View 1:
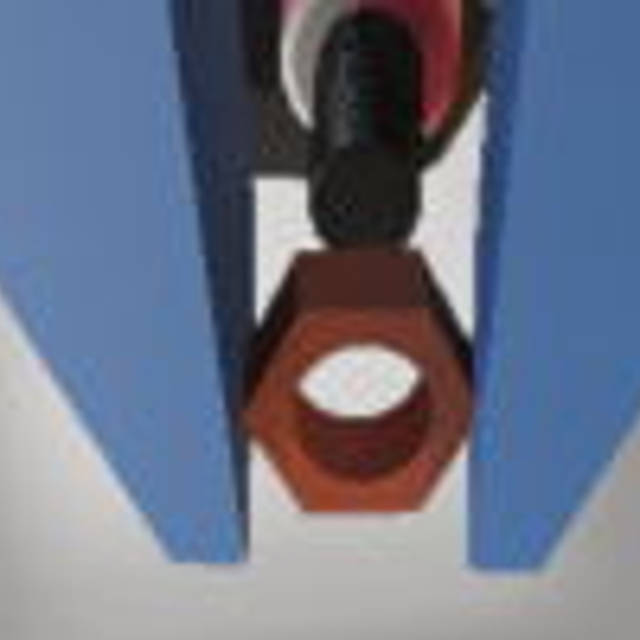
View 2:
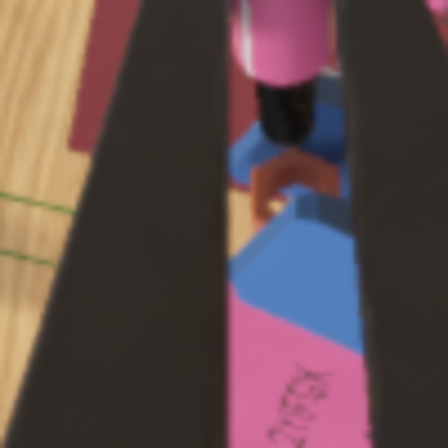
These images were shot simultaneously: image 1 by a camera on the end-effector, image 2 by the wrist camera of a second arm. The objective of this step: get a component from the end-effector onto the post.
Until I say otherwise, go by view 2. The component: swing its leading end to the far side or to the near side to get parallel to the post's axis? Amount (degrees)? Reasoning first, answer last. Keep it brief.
Leading end at (295, 192)
10 mm back along its center line: (297, 233)
If it were straight, that would be at (297, 239)
The difference has a component of 6.2 px to the far side
At about 8.23 px/mm, that's 6.2 / 8.23 = 0.8 mm
Its tail end leans asin(0.8 / 10) = 5° that way, so its leading end points to the near side
=> 5 deg to the far side
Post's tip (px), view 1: (364, 208)
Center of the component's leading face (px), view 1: (357, 351)
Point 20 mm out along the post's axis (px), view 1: (353, 452)
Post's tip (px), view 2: (287, 124)
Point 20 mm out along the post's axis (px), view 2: (291, 224)
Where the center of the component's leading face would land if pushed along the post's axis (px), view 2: (293, 123)
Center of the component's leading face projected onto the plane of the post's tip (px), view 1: (364, 195)
